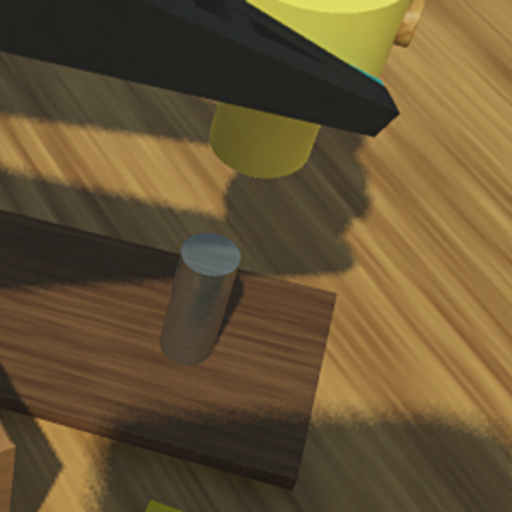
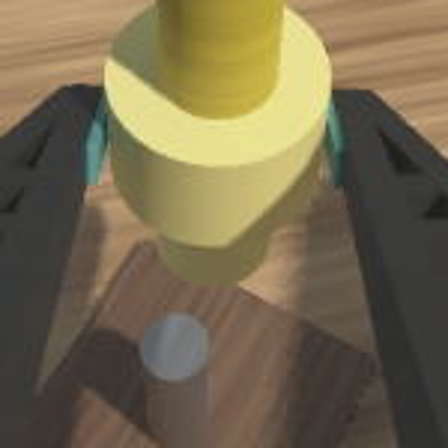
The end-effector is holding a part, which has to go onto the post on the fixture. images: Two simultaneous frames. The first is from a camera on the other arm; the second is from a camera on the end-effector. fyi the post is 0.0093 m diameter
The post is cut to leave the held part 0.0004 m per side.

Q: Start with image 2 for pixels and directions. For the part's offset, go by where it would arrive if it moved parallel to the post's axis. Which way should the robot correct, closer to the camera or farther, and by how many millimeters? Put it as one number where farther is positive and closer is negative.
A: +0.6 mm

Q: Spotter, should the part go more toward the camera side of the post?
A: No

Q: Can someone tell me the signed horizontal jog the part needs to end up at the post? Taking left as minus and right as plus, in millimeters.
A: -5.3 mm
